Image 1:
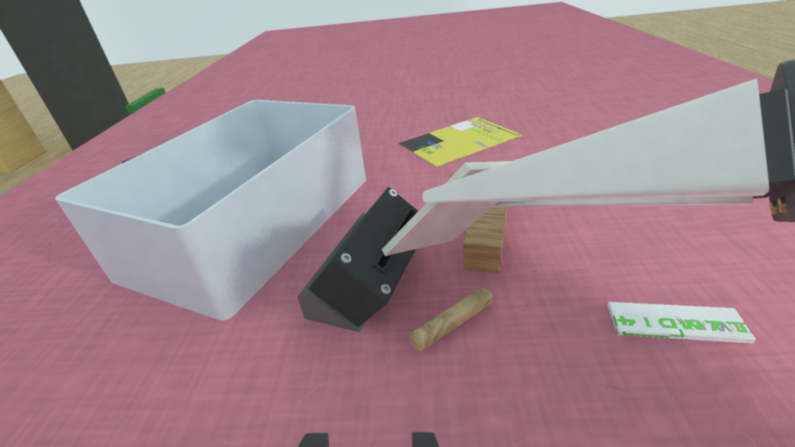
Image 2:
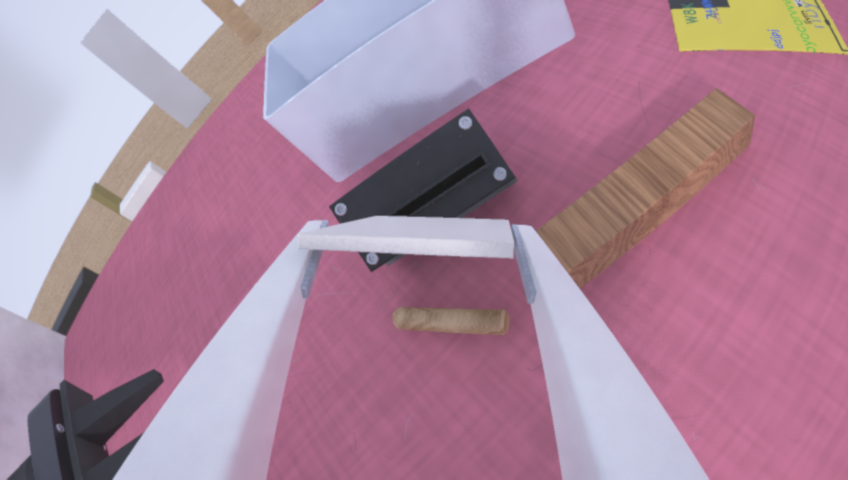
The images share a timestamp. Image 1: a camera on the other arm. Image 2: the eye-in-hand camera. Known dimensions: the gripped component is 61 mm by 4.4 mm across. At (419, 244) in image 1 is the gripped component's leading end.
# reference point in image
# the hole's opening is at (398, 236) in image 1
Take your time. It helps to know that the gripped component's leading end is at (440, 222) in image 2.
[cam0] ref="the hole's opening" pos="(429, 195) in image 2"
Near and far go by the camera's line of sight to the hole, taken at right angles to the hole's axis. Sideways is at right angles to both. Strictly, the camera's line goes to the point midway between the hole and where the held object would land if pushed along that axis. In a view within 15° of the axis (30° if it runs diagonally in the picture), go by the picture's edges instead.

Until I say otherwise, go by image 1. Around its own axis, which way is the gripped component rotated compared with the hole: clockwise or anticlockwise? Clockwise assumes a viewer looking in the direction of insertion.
clockwise
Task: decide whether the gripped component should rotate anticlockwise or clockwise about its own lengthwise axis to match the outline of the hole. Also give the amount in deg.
35 deg anticlockwise
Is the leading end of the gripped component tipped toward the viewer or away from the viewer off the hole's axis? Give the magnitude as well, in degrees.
1 deg away
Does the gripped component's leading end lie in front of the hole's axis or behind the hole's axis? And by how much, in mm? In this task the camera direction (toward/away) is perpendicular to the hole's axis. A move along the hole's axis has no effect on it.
1.3 mm behind
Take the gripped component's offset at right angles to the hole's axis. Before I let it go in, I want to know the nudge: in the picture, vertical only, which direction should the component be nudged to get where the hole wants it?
Up
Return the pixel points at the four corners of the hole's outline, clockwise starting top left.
(411, 208), (416, 212), (383, 268), (377, 263)
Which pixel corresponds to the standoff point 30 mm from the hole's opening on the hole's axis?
(424, 209)
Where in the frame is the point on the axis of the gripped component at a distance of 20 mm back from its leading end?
(437, 228)
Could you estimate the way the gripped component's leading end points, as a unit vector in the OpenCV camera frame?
[-0.51, 0.54, 0.67]
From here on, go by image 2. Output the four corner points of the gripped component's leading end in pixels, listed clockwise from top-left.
(376, 215), (508, 219), (508, 229), (376, 225)
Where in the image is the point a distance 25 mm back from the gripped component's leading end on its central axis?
(431, 227)
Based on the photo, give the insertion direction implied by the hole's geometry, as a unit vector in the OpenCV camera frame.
[0.16, -0.12, 0.98]
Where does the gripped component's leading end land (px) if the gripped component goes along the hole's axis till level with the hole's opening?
(442, 221)
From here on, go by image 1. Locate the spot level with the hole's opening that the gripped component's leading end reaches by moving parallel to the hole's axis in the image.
(414, 250)
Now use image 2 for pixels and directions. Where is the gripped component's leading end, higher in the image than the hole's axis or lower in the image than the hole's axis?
lower
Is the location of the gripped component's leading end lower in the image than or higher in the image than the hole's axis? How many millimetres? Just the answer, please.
12.0 mm lower
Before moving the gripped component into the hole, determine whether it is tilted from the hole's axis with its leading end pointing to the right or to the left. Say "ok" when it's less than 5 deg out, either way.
ok
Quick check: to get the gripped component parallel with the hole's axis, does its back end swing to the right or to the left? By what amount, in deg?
1 deg right
